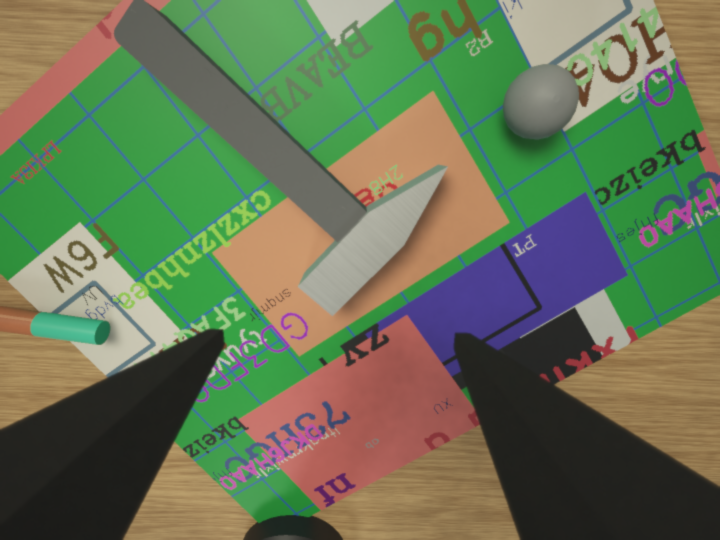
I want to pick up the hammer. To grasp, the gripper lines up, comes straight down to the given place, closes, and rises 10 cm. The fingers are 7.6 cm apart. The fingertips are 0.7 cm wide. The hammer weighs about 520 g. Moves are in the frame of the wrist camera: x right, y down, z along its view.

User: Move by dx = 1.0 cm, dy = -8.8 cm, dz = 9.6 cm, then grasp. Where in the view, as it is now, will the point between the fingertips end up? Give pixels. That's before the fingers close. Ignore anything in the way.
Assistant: (366, 158)

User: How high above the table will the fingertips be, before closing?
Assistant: 0.3 cm

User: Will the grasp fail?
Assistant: Yes.
